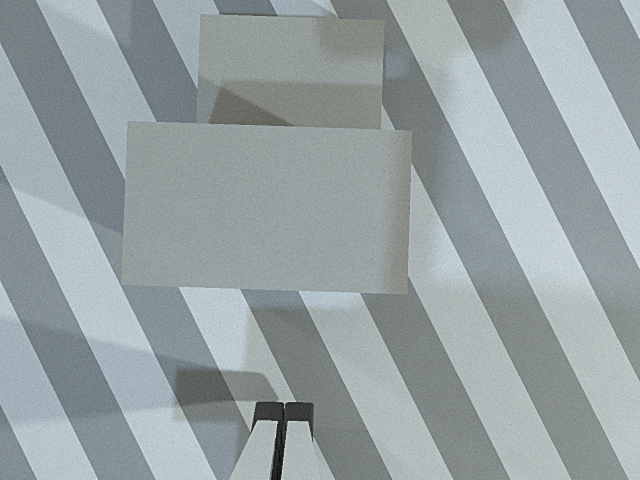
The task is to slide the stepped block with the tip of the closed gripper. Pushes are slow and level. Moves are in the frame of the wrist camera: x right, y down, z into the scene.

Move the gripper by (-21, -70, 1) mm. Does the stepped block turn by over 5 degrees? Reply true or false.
true

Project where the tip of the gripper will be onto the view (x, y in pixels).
(220, 194)
